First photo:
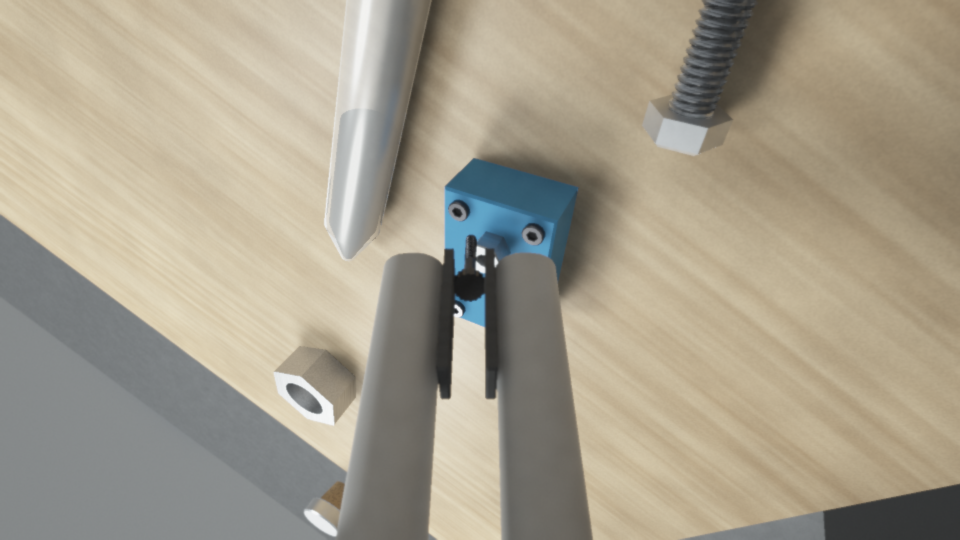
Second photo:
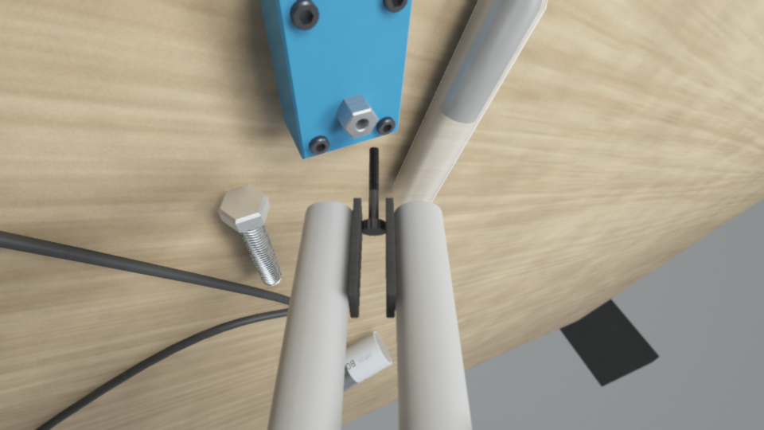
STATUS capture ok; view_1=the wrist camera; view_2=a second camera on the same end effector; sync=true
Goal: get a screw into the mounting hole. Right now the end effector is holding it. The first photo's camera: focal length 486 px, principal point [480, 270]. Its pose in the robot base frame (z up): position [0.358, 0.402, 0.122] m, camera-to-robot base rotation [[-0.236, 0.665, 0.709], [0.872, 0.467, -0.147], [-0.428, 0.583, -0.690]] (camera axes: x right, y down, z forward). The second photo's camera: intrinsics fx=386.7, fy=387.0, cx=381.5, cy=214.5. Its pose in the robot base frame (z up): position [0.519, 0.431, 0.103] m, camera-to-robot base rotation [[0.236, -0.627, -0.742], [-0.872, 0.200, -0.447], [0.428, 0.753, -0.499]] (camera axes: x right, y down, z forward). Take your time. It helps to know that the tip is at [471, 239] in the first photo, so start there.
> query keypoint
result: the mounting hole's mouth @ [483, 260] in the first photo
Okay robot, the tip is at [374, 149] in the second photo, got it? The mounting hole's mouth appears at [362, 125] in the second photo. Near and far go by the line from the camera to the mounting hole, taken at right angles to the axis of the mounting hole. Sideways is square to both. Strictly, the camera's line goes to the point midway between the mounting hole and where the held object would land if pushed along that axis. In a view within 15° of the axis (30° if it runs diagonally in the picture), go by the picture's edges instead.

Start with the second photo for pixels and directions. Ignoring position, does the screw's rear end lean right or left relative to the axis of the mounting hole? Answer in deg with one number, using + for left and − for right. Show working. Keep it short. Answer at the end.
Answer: Tip at [374, 149]
20 mm back along its center line: [373, 211]
If it were straight, that would be at [404, 197]
The difference has a component of 33.7 px left
At about 3.6 px/mm, that's 33.7 / 3.6 = 9.4 mm
Its rear end leans asin(9.4 / 20) = 28° that way, so its tip points right
So: 28
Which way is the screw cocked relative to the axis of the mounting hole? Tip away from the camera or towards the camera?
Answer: towards
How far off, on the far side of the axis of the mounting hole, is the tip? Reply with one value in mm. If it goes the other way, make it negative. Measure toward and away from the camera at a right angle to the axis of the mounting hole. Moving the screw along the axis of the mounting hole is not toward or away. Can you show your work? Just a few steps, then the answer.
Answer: The second photo: tip at [374, 149], mounting hole at [362, 125]
The first photo: tip at [471, 239], mounting hole at [483, 260]
Let g be the gap along the axis, d the offset away from the second photo's camera, and s the offset to the right in the second photo
s ≈ -0.8 mm
In the second photo it looks 7.8 mm out along the axis: 0.74 g + 0.68 d = 7.8
In the first photo it looks -2.7 mm out along the axis: 0.71 g - 0.47 d + 0.53 s = -2.7
Solving: g = 2.6 mm, d = 8.7 mm
So: 8.7
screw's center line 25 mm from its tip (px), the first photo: [469, 285]
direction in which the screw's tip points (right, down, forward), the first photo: [0.00, -0.46, 0.89]
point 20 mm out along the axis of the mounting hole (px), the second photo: [393, 174]
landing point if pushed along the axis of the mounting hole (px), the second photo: [370, 143]
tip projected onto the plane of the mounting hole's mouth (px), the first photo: [475, 234]
